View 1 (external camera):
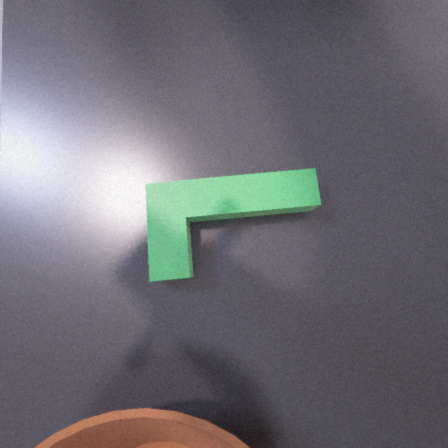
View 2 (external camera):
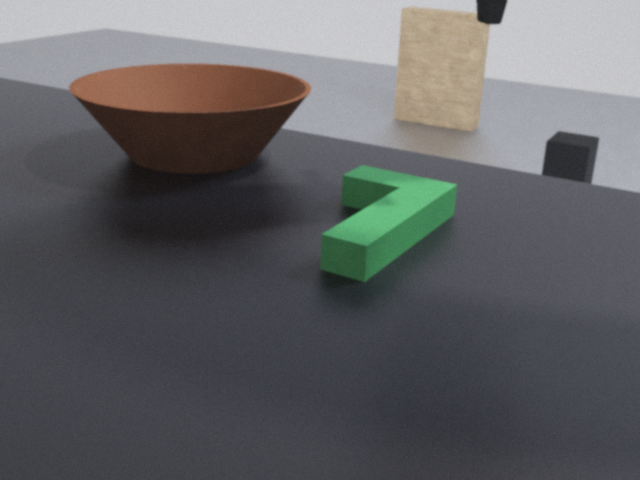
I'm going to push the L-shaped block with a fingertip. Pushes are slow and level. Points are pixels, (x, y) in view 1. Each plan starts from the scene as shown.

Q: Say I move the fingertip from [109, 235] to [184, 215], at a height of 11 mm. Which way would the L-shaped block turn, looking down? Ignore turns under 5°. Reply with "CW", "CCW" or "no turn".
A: no turn

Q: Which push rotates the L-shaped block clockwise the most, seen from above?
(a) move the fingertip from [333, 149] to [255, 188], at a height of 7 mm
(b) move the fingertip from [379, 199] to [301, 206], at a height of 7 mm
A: (a)

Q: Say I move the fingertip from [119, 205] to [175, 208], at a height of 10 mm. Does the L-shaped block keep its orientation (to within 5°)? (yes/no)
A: yes

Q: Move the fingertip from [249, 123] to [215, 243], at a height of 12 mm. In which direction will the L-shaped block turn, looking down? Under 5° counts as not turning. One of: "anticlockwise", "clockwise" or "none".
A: clockwise

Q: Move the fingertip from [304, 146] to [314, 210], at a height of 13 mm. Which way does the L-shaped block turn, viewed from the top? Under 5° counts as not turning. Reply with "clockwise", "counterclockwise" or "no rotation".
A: clockwise

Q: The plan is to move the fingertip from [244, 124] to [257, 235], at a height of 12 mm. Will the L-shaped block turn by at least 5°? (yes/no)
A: yes

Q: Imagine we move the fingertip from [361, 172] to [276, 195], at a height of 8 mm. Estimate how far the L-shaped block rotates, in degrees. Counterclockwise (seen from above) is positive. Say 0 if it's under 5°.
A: 0

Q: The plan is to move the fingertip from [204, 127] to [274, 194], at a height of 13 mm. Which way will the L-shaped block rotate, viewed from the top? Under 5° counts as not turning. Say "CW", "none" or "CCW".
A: CW

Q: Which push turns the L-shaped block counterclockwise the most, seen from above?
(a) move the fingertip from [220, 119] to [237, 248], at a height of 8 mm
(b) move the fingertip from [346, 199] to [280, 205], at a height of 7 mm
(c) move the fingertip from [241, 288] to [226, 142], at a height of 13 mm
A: (c)

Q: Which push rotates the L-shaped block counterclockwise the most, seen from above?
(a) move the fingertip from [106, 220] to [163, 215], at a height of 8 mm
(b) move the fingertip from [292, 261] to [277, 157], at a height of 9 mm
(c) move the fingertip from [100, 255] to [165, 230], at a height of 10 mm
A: (b)
